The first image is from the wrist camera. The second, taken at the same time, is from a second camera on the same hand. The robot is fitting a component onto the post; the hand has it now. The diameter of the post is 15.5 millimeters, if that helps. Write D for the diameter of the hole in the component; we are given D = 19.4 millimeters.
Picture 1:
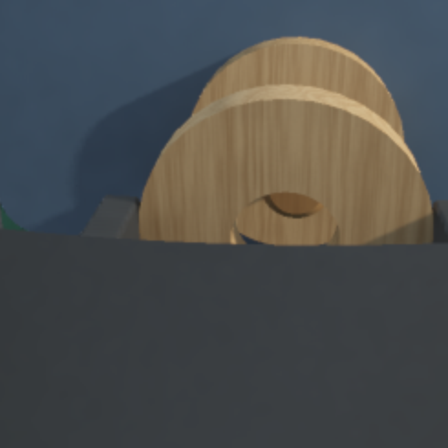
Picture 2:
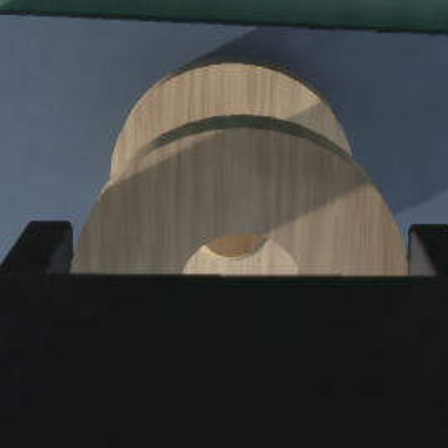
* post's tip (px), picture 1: (296, 189)
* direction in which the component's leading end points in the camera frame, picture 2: [-0.04, -0.17, 0.98]
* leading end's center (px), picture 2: (240, 267)
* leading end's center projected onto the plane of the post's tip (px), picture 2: (241, 229)
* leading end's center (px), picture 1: (286, 218)
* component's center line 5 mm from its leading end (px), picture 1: (285, 231)
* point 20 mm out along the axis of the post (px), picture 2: (227, 284)
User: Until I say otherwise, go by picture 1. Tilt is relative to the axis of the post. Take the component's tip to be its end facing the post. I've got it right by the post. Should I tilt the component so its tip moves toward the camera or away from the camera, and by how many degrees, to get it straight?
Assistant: Tip away from the camera, 2°
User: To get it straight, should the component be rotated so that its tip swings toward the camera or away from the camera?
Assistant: Away from the camera
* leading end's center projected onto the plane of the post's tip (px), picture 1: (286, 188)
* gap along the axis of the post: 14.0 mm
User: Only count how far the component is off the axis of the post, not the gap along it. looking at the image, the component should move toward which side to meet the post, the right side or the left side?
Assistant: the right side
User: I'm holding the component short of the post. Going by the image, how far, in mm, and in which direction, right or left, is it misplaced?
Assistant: 2.1 mm, left
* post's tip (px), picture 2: (230, 228)
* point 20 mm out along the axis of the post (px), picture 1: (297, 234)
